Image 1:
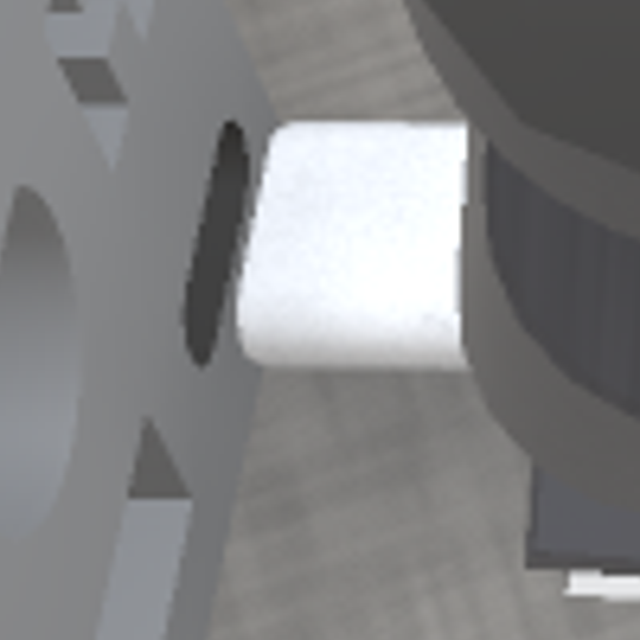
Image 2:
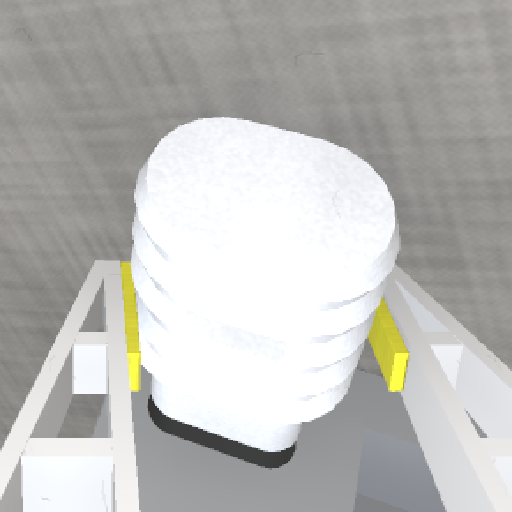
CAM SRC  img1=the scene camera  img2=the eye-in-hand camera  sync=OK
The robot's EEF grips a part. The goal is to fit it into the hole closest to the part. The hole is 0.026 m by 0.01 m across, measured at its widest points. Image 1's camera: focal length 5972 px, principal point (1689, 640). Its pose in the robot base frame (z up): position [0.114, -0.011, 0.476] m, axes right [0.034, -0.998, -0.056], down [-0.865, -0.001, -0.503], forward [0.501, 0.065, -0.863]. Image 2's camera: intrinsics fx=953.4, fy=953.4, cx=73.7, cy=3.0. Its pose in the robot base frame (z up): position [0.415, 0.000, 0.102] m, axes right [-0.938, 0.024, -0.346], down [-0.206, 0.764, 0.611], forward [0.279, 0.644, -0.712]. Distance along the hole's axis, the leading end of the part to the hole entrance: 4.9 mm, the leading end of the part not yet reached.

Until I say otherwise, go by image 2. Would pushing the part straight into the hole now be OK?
Yes. It's lined up and straight, so guide it straight in.
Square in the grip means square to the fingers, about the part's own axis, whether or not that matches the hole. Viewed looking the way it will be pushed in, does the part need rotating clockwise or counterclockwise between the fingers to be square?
counterclockwise
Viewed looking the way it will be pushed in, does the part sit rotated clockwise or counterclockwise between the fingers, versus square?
clockwise
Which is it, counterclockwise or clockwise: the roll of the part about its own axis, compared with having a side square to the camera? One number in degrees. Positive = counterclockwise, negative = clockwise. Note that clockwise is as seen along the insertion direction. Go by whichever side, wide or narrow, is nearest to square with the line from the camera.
-3
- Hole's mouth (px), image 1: (216, 242)
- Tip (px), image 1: (267, 243)
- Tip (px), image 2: (223, 409)
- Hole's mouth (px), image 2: (220, 422)
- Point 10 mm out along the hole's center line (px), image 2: (226, 394)
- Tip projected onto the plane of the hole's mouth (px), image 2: (220, 423)
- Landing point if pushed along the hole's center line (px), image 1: (216, 242)
